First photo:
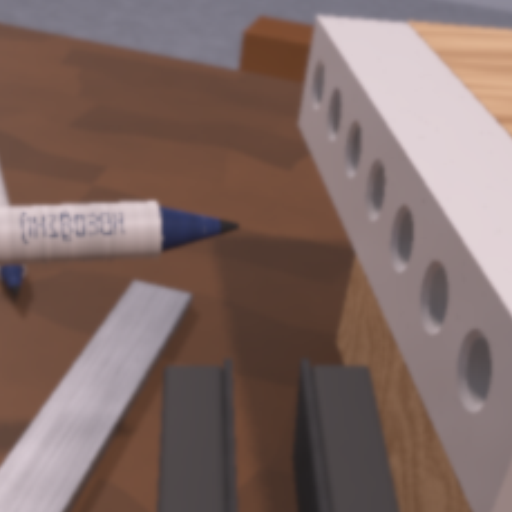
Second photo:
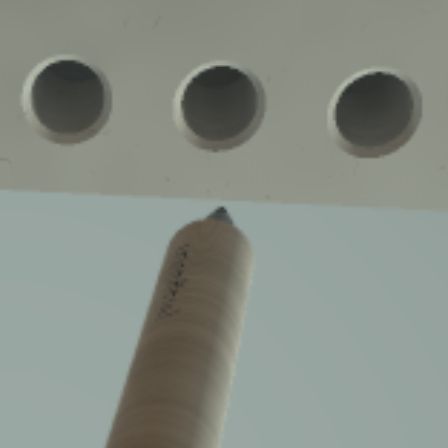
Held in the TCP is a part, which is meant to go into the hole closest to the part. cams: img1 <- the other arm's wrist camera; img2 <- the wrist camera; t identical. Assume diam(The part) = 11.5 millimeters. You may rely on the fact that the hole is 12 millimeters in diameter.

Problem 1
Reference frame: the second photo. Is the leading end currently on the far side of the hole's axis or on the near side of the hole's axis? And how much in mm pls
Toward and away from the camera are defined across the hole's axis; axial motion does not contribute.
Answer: 1.0 mm to the far side
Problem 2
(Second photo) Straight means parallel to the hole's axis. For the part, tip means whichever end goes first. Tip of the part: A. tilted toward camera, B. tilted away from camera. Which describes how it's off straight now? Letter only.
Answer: B
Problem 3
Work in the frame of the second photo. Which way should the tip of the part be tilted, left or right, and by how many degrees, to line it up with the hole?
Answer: Left, 6 degrees
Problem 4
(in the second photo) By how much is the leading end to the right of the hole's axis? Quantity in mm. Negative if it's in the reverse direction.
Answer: -0.2
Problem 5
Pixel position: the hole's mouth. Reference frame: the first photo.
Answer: (401, 238)
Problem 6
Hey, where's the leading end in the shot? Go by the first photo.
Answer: (238, 226)
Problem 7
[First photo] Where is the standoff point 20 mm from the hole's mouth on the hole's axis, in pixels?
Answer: (311, 233)
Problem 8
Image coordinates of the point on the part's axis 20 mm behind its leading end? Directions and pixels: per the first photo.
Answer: (144, 230)
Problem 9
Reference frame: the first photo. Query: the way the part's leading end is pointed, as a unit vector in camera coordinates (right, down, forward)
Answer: [0.98, -0.07, 0.20]
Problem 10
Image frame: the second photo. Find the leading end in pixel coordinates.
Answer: (221, 210)
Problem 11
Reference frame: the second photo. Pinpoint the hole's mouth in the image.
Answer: (219, 107)
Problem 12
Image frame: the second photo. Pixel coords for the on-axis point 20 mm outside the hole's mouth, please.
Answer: (221, 157)
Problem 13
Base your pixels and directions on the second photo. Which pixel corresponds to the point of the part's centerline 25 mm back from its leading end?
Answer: (203, 286)
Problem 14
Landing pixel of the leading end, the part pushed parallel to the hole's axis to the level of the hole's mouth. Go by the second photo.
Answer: (218, 113)
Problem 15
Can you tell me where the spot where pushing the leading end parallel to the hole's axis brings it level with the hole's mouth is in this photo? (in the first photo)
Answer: (402, 234)
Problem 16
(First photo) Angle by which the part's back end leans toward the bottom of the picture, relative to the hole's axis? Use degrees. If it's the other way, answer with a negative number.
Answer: 5
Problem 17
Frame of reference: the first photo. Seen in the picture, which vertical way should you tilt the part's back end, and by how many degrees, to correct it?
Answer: Up, 5°
